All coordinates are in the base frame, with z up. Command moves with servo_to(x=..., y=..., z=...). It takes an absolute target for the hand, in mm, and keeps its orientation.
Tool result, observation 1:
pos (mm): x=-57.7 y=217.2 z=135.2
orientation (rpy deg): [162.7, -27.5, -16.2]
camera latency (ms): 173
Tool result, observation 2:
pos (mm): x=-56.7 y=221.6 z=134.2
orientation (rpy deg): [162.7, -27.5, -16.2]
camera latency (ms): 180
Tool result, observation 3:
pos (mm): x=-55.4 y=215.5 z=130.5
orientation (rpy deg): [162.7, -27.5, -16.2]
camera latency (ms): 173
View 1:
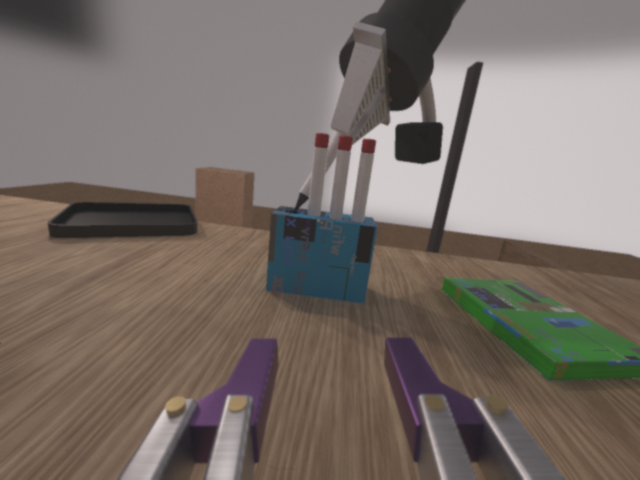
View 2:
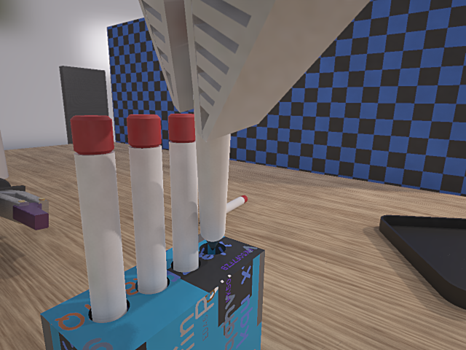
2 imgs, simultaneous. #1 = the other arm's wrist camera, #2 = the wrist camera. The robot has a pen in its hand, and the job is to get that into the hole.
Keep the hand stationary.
servo_to(x=-55.4, y=215.5, z=130.5)
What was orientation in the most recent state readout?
[162.7, -27.5, -16.2]
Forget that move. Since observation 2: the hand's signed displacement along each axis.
x=1.3 y=-6.1 z=-3.7
